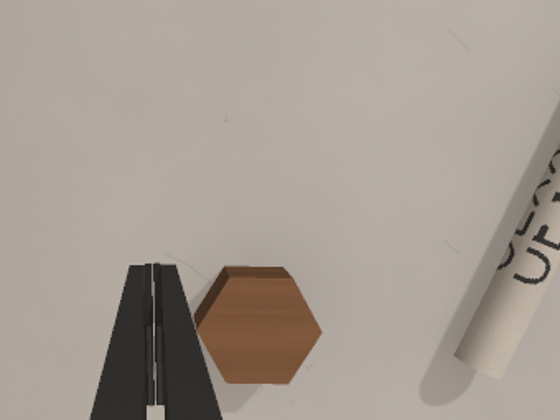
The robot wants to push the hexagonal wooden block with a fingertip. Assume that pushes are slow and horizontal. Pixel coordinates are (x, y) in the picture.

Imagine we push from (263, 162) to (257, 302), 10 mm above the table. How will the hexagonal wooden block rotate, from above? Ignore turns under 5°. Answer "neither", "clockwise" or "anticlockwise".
neither
